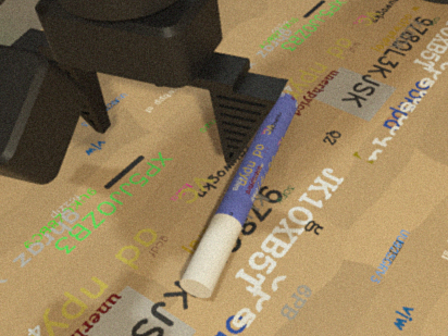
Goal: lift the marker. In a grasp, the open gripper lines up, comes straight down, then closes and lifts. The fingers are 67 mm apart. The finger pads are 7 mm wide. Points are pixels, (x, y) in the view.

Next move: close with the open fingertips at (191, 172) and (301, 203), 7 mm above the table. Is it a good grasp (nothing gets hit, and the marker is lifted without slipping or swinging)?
Yes
